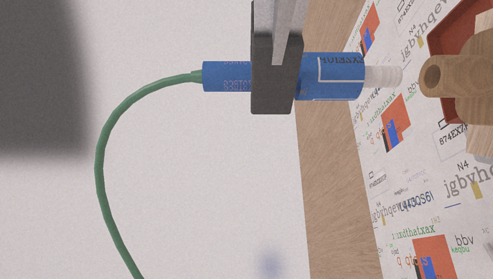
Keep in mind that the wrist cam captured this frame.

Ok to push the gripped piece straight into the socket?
Yes. It's lined up and straight, so slide it straight in.
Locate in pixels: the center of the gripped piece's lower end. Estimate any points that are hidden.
x=396, y=76
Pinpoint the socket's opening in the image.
x=431, y=76
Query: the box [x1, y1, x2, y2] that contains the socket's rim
[423, 64, 440, 88]
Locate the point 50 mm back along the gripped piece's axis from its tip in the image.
x=291, y=76
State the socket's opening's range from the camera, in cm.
15.7 cm
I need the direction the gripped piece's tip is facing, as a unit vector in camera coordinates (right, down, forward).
[1.00, 0.00, 0.00]
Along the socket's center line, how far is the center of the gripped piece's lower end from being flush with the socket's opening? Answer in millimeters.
16 mm
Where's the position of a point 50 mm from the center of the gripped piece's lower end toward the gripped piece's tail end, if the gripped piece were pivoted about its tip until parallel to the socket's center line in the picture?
x=291, y=76
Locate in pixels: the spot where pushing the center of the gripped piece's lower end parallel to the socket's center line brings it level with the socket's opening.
x=431, y=76
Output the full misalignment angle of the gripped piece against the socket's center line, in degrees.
0 degrees
